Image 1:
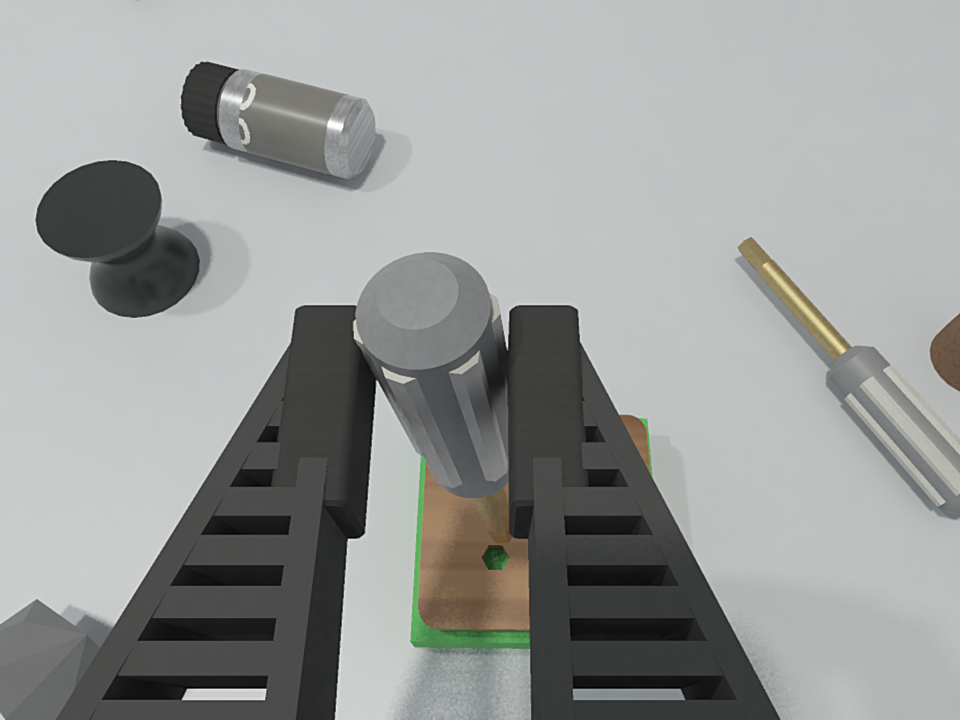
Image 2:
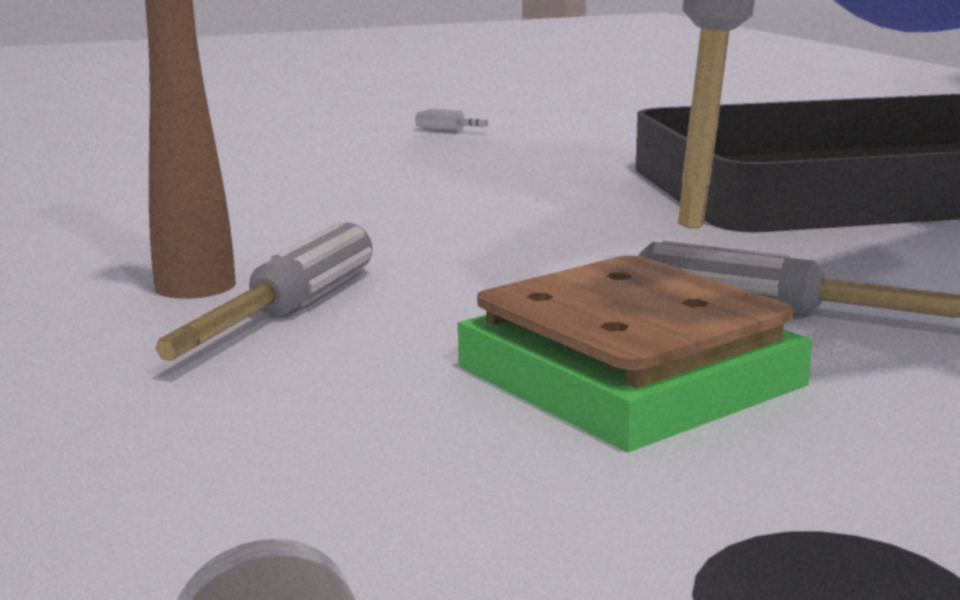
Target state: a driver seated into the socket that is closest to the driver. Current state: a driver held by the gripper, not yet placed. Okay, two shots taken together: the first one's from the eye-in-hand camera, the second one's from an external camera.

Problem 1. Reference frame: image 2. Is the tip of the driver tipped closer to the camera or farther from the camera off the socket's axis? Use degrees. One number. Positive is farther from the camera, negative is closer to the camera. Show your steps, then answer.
If it were straight, the driver would be seen about 75° from end-on
It's seen about 70° from end-on
Its top leans 75 - 70 = 5° closer to the camera, so its tip points farther from the camera
Answer: +5
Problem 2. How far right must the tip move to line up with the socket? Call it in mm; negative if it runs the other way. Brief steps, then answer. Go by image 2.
Tip at [690, 224], socket at [695, 303]
Gap along the axis ≈ 18.6 mm
Pushed straight in, it lands at [687, 302]
Its miss has a component of 8.3 px left
Scale that way ≈ 4.41 px/mm
Offset = 8.3 / 4.41 = 1.9 mm
Answer: +1.9
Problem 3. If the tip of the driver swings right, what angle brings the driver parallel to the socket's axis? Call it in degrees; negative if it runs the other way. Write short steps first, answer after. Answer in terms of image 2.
Tip at [690, 224]
30 mm back along its center line: [707, 94]
If it were straight, that would be at [696, 91]
The difference has a component of 10.2 px right
At about 4.7 px/mm, that's 10.2 / 4.7 = 2.2 mm
Its top leans asin(2.2 / 30) = 4° that way, so its tip points left
Answer: +4
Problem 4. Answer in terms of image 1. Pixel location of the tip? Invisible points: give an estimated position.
[501, 531]
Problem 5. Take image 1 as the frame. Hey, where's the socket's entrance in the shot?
[495, 557]
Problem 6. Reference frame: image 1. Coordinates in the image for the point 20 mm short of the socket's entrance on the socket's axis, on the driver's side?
[495, 536]
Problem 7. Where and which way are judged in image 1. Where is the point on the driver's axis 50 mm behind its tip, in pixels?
[472, 448]
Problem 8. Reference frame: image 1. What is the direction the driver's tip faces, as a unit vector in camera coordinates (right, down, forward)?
[0.10, 0.45, 0.89]
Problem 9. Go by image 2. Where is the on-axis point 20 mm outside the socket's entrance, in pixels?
[699, 219]
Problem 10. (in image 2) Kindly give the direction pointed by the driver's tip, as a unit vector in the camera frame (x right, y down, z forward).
[-0.05, 0.91, 0.41]
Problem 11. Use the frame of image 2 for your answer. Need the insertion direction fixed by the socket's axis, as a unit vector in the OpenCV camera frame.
[0.01, 0.95, 0.33]
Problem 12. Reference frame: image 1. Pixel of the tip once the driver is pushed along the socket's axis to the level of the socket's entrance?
[501, 551]
